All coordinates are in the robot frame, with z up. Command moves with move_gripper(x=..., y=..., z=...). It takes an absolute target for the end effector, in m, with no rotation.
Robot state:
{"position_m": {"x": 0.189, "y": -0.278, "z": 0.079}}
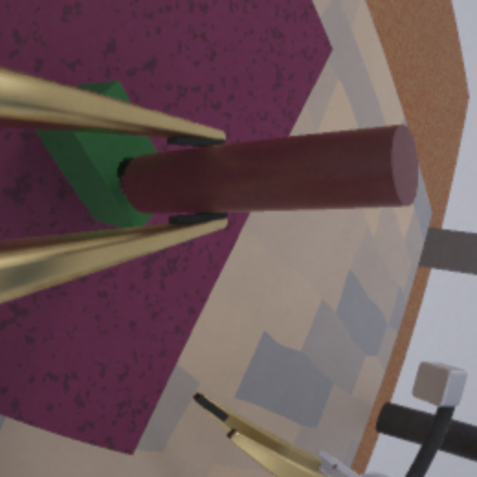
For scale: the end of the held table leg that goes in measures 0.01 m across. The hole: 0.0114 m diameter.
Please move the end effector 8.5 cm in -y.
move_gripper(x=0.189, y=-0.363, z=0.079)
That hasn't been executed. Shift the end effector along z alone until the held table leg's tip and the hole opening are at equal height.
move_gripper(x=0.189, y=-0.278, z=0.078)
